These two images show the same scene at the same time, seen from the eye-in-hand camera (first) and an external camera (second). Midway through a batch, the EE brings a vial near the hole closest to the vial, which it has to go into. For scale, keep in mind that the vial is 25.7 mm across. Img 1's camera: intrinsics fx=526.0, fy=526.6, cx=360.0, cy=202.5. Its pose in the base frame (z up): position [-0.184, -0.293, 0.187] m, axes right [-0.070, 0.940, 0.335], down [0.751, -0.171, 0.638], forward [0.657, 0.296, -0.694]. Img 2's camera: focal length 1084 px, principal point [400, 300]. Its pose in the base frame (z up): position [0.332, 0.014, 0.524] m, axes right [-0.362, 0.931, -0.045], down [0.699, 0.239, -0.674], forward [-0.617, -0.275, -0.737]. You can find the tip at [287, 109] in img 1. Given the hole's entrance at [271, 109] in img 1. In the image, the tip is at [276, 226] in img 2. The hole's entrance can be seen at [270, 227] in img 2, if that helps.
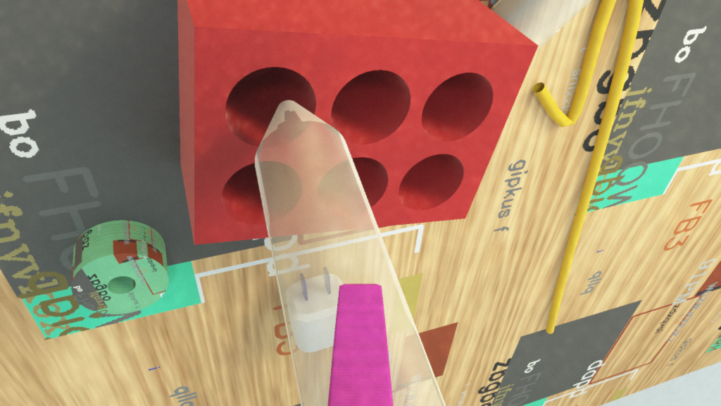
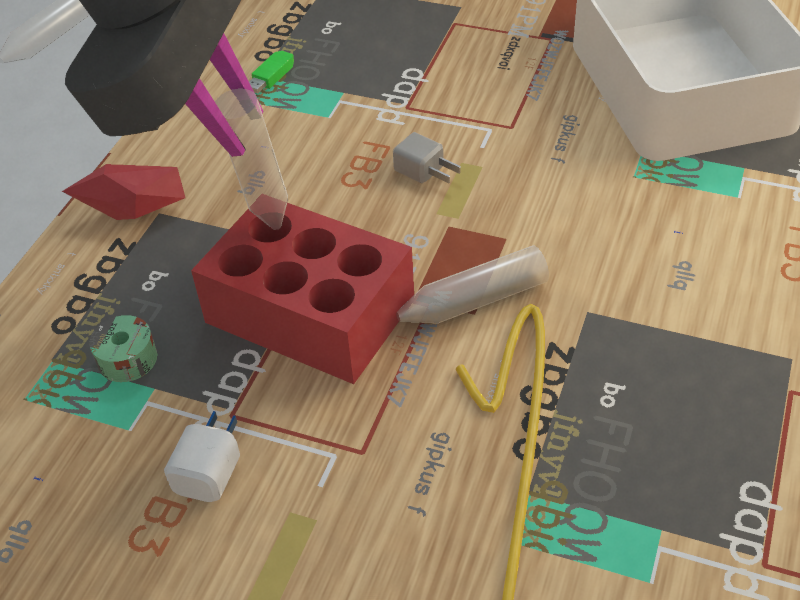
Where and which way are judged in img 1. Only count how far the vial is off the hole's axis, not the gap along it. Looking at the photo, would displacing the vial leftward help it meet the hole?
Yes
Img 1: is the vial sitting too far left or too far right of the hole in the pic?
too far right
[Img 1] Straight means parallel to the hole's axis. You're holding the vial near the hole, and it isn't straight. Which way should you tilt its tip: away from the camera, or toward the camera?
away
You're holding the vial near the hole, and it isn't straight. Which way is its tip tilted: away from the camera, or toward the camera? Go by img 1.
toward
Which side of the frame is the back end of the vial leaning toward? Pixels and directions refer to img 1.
Left
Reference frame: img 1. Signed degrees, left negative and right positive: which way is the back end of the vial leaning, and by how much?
-6°
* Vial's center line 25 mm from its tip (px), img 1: [303, 163]
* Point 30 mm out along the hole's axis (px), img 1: [296, 167]
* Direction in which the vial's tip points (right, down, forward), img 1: [-0.26, -0.71, 0.66]
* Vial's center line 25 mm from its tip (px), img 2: [267, 198]
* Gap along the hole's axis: 2 mm
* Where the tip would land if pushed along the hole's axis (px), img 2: [276, 228]
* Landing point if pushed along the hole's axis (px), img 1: [286, 106]
